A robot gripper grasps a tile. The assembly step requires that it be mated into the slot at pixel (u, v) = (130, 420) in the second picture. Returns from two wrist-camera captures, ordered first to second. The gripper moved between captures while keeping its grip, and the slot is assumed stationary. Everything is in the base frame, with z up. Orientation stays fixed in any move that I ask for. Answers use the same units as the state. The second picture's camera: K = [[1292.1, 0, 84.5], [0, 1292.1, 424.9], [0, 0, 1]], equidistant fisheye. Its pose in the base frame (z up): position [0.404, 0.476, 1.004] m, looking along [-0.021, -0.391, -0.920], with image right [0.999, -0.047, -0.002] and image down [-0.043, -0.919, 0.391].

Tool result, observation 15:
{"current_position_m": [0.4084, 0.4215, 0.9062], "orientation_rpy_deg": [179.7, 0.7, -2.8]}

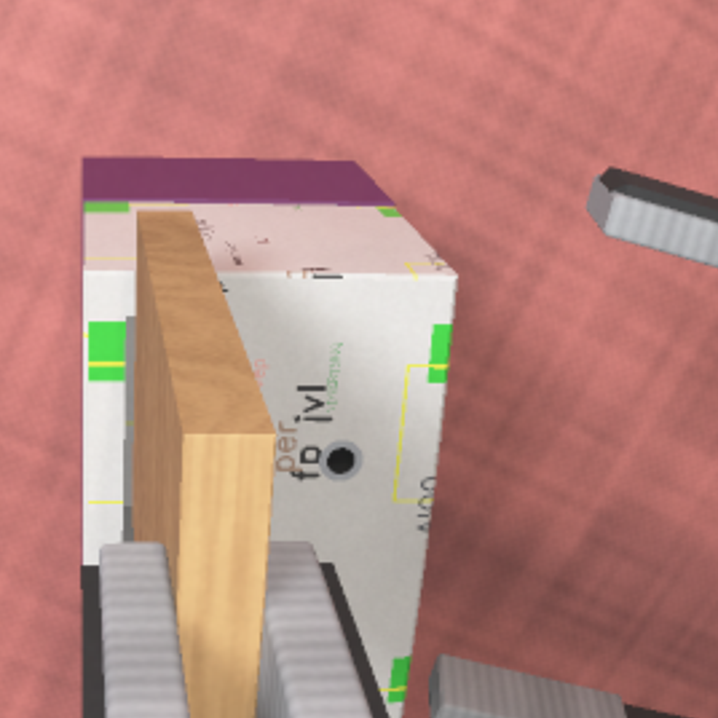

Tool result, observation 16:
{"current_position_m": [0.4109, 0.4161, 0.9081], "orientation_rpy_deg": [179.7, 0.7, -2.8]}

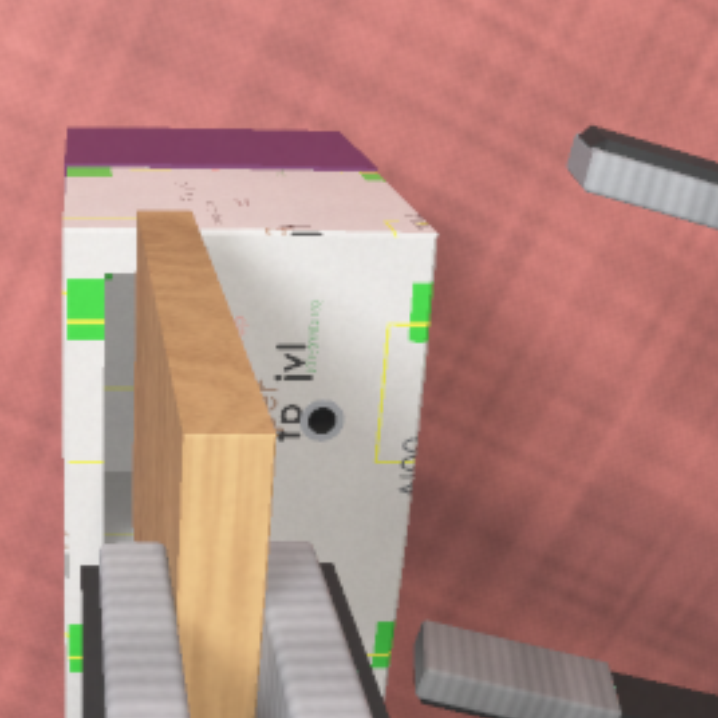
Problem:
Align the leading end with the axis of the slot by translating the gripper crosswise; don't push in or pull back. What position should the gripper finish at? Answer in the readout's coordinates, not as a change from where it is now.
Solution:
[0.4069, 0.4052, 0.9081]
